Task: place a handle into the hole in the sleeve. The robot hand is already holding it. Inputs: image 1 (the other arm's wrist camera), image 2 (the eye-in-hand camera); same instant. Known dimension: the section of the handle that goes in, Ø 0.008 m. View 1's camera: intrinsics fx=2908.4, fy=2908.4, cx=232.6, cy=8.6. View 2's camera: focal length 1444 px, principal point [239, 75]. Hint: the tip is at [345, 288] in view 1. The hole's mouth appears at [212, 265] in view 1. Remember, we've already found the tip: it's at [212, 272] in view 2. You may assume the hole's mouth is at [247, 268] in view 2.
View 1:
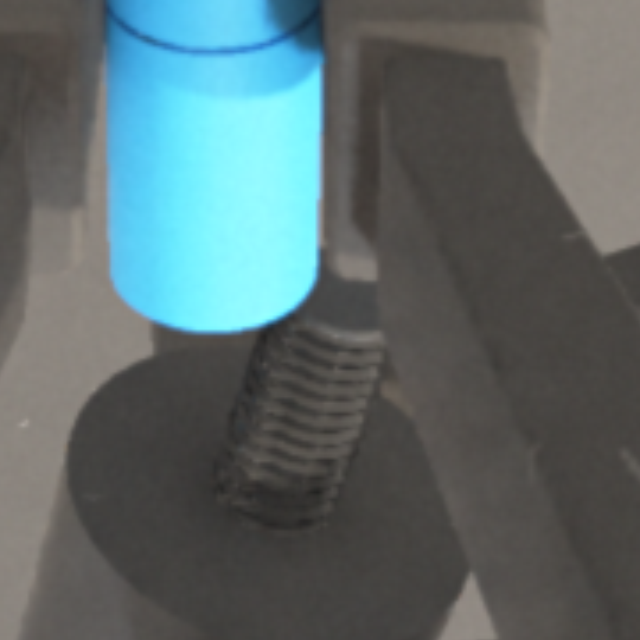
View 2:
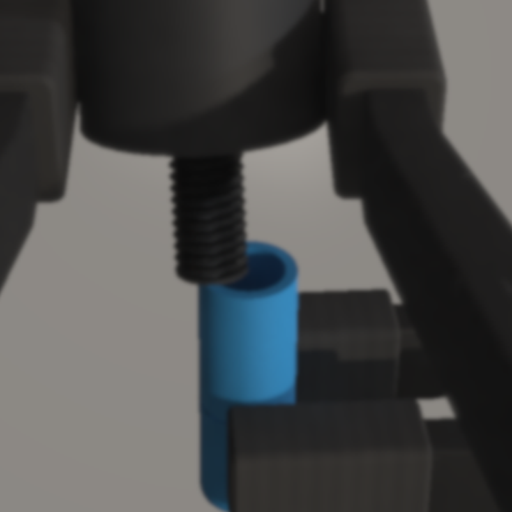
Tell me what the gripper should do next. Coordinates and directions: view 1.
Swing the handle's back end 14 degrees to the right, pivoting on its tip. Move the handle 0.75 cm to the left and 0.44 cm nearer to the camera. Then push it straight in.
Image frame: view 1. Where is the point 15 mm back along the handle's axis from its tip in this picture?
[280, 472]
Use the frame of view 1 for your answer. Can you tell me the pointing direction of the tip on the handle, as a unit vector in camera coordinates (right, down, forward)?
[0.24, -0.79, -0.56]
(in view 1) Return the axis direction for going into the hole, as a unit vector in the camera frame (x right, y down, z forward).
[0.01, -0.84, -0.55]
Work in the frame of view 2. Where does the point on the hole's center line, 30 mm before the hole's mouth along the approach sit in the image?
[249, 28]
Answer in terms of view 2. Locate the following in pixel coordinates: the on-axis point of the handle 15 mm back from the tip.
[204, 136]
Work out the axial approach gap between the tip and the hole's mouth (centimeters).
0.50
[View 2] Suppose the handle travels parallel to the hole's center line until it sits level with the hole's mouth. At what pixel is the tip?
[212, 310]
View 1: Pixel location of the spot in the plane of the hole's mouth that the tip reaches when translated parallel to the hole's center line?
[348, 218]
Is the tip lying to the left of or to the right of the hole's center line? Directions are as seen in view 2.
left
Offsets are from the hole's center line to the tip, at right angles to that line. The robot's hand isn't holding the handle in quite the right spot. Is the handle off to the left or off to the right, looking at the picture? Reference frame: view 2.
It's off to the left.
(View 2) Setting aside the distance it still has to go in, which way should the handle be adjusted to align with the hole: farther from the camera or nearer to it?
Farther
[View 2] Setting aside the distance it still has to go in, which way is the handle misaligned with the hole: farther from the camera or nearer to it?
Nearer
